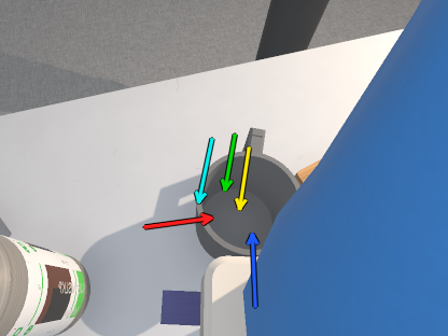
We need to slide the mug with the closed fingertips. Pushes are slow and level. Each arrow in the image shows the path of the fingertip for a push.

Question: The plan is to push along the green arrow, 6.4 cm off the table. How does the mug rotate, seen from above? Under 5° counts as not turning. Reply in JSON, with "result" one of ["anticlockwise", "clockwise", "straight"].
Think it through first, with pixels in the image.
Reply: The push goes from (234, 135) to (225, 189).
In the image, it goes mostly down.
The center of mass is at (241, 208). Projected to the push's height, it's at (248, 196).
The push's line passes left of the center of mass.
Pushing down, left of the center of mass, turns it counterclockwise.
Answer: {"result": "anticlockwise"}
